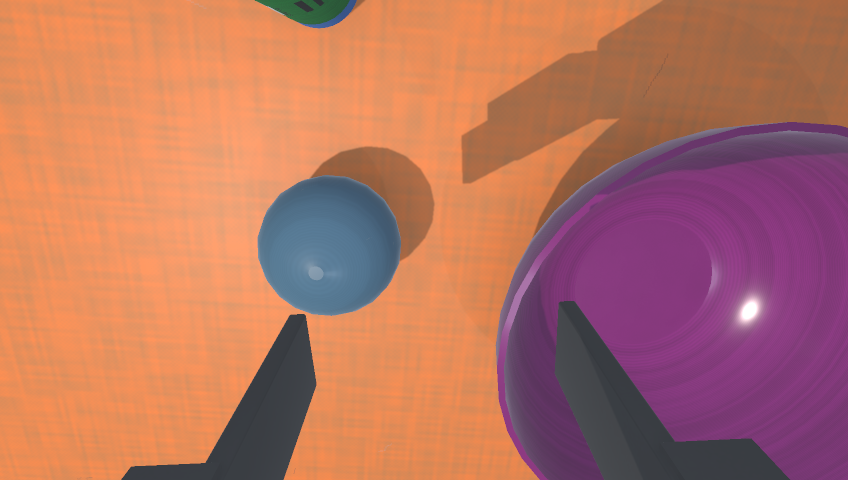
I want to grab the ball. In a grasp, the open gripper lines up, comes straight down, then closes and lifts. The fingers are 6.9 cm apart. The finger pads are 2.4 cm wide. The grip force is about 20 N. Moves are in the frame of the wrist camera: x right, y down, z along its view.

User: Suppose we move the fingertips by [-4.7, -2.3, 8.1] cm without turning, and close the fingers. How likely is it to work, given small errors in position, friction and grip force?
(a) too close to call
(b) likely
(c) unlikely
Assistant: a

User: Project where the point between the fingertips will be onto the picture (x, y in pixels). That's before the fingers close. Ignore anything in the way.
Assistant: [329, 254]

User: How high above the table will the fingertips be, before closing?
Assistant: 4.8 cm
